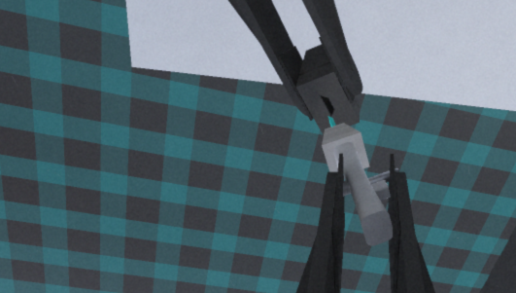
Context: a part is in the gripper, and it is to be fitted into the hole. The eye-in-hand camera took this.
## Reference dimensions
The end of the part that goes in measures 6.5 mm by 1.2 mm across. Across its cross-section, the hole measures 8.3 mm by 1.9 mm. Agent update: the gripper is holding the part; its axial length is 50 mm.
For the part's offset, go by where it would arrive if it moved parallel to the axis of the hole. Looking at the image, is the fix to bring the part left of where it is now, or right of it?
The fix is to bring it left.
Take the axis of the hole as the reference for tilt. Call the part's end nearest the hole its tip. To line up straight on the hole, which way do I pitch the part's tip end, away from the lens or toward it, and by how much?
Toward the lens, 8°
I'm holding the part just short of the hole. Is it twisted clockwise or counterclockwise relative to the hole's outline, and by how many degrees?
Clockwise, 11 degrees.
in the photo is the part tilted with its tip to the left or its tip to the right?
left
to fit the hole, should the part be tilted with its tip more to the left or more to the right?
right
